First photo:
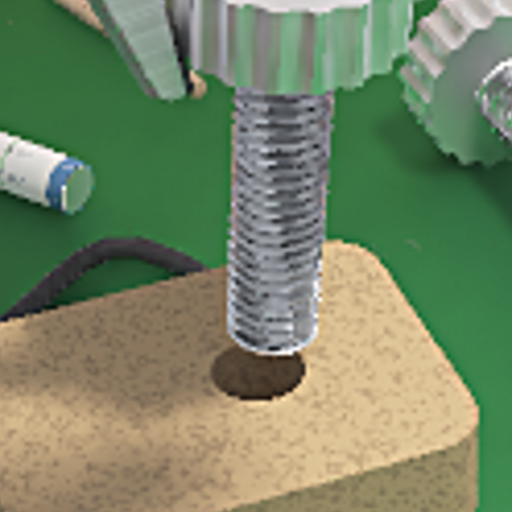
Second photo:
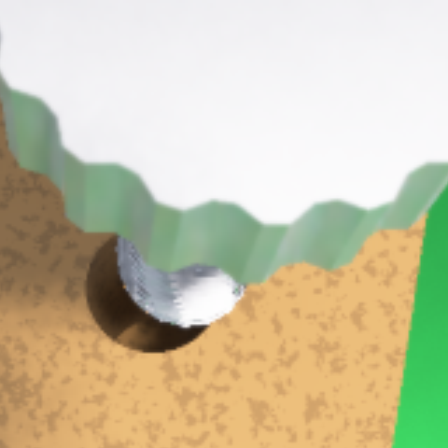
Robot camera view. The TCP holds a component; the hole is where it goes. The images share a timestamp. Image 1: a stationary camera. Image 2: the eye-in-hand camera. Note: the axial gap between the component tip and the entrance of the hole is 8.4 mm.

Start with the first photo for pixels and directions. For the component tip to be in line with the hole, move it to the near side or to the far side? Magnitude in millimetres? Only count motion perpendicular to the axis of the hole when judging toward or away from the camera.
Near side, 3 mm

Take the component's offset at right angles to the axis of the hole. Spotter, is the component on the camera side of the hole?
No

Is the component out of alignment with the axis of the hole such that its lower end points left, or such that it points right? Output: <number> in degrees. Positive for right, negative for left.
-4

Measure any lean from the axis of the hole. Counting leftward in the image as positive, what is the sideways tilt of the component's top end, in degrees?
-4°

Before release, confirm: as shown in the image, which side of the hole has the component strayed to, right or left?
Right

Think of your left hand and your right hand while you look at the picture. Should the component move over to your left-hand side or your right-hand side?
It should move over to the left-hand side.
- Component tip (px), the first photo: (271, 329)
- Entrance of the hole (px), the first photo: (258, 370)
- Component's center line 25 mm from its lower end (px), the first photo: (276, 235)
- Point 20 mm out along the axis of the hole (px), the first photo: (254, 297)
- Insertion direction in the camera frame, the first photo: [0.02, 0.74, 0.67]
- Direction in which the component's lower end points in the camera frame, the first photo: [-0.06, 0.74, 0.67]
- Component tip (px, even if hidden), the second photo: (184, 261)
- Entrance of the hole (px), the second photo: (153, 287)
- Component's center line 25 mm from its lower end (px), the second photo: (198, 206)
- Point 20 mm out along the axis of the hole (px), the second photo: (151, 243)
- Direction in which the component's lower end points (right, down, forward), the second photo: [-0.09, 0.23, 0.97]
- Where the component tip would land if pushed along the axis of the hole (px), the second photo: (184, 279)
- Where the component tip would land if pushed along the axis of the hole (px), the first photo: (273, 359)

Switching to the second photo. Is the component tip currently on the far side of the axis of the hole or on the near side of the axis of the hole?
Far side
